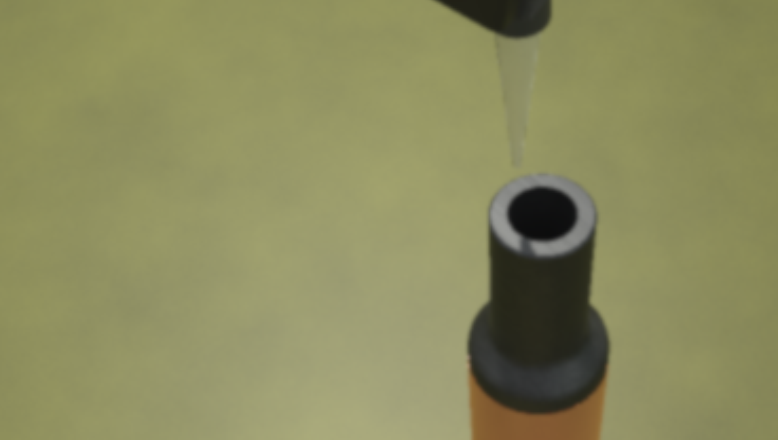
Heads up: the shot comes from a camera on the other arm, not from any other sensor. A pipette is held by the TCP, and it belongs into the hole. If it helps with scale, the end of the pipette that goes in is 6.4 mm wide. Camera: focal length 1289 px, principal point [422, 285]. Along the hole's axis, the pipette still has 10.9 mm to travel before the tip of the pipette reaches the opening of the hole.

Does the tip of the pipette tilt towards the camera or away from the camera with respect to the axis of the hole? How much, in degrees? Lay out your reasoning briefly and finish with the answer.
If it were straight, the pipette would be seen about 41° from end-on
It's seen about 41° from end-on
Its top leans 41 - 41 = 0°
=> 0°
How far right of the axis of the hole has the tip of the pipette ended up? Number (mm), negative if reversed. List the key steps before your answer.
Tip at [516, 165], hole at [542, 213]
Gap along the axis ≈ 10.9 mm
Pushed straight in, it lands at [516, 211]
Its miss has a component of 26.2 px left
Scale that way ≈ 6.54 px/mm
Offset = 26.2 / 6.54 = 4.0 mm
=> -4.0
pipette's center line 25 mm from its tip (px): [517, 40]
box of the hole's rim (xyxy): [506, 186, 578, 242]
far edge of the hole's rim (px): [542, 186]
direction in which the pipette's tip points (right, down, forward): [0.06, 0.58, 0.81]
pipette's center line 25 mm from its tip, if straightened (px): [517, 40]
